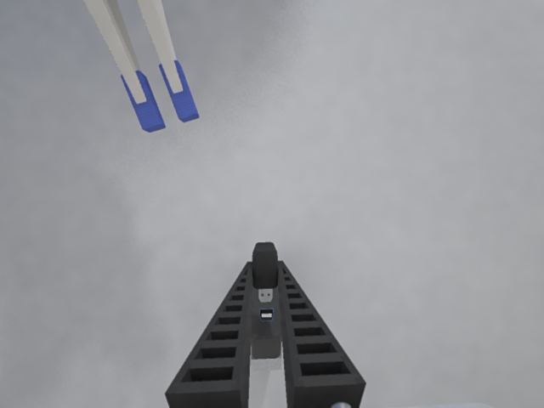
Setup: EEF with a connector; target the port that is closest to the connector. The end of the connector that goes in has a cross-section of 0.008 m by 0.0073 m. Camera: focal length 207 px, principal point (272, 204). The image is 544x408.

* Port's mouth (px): (266, 314)
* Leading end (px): (265, 297)
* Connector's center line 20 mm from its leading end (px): (265, 270)
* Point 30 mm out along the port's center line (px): (266, 285)
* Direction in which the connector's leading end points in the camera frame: [0.00, 0.92, 0.38]
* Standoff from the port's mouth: 24.7 mm
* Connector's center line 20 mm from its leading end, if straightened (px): (265, 274)
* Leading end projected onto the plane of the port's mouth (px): (266, 321)
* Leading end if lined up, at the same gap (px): (266, 291)
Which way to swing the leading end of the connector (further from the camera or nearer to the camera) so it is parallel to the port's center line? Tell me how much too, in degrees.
7.9° further
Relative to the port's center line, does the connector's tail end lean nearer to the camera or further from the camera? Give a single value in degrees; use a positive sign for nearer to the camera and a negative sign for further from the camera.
-7.9
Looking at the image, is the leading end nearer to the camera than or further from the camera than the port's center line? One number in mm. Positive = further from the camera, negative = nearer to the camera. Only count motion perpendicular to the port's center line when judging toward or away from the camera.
-4.3
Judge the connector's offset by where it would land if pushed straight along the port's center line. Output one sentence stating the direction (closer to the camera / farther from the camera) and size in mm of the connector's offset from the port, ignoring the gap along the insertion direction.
The connector is 4.3 mm closer to the camera.
